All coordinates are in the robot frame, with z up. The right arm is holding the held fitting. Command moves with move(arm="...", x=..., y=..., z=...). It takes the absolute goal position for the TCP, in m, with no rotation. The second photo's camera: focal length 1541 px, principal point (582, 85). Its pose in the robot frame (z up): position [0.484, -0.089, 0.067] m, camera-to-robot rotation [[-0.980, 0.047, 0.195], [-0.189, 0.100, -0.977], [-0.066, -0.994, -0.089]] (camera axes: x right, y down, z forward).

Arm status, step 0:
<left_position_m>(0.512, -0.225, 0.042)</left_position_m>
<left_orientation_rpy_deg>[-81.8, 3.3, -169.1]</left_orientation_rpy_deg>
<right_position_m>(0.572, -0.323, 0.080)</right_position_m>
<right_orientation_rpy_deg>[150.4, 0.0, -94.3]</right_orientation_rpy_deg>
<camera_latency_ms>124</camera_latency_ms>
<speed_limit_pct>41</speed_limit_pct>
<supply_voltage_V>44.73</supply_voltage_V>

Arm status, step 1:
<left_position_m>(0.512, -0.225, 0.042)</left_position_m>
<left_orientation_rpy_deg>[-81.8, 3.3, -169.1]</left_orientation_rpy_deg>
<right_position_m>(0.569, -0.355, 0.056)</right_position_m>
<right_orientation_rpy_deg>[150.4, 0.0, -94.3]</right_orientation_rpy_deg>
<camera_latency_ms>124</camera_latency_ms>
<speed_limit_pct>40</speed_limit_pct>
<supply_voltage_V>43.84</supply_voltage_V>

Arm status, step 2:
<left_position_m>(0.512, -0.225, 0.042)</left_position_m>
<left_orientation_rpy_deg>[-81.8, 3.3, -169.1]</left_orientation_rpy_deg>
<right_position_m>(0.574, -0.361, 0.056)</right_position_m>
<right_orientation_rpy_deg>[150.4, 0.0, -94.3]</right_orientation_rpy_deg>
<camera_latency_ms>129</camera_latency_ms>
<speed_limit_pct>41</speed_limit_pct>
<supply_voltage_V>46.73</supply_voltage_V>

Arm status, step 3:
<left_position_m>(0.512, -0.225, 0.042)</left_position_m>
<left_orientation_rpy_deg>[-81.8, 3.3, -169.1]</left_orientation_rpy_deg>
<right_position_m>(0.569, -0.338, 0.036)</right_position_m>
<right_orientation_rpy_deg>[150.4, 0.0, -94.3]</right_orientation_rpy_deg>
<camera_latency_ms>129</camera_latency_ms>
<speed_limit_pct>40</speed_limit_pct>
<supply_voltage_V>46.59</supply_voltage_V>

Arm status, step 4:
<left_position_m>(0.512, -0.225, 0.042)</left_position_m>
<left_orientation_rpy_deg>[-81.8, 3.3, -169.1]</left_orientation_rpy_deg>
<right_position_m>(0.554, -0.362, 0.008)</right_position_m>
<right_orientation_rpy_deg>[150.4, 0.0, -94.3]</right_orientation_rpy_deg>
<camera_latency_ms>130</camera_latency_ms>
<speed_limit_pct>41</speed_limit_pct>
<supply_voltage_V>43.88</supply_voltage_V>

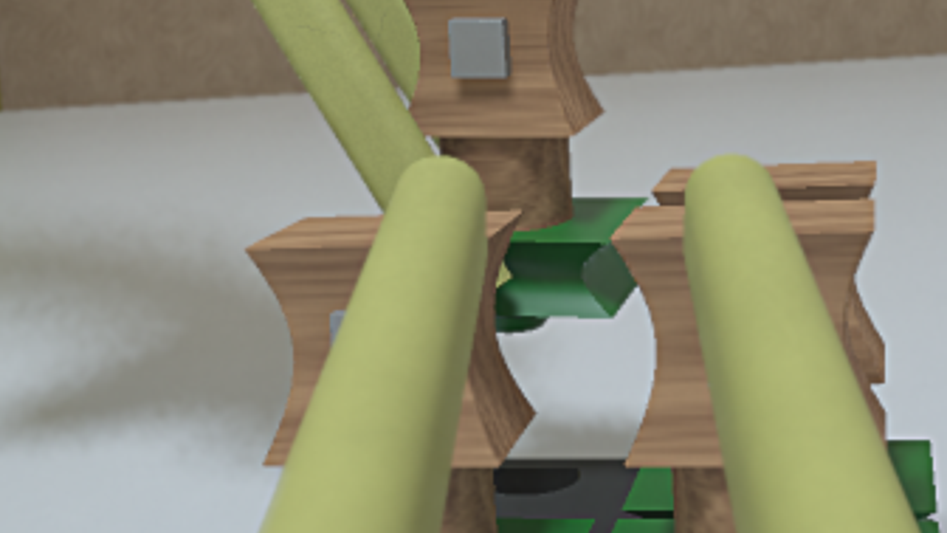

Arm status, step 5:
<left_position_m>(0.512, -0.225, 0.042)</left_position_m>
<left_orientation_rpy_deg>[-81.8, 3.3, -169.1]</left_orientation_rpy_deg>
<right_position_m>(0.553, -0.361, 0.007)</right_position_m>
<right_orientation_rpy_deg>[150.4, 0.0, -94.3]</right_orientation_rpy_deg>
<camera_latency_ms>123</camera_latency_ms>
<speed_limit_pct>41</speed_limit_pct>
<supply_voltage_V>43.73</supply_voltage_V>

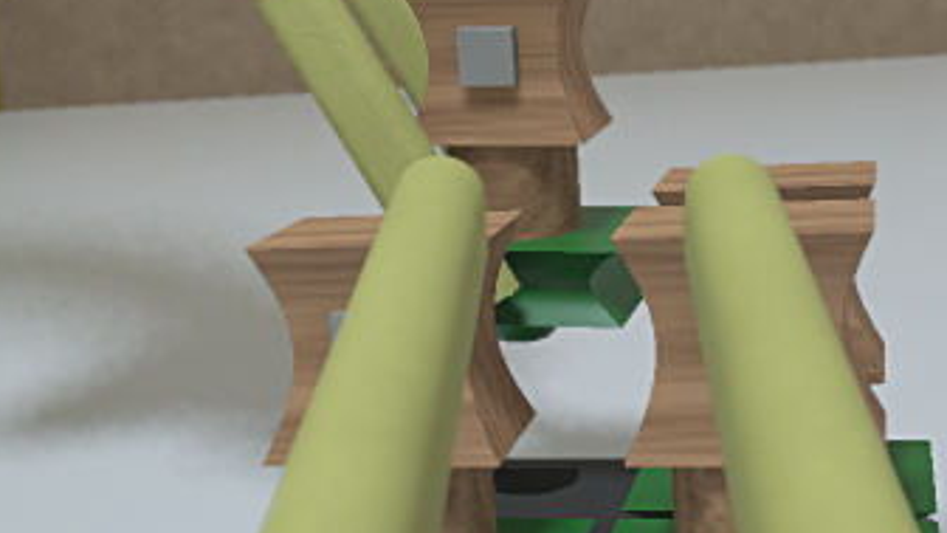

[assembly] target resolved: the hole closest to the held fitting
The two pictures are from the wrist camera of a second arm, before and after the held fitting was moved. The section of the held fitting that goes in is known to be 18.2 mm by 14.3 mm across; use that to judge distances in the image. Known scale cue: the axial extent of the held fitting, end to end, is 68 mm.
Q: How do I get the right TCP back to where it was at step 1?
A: move(arm="right", x=0.569, y=-0.355, z=0.056)
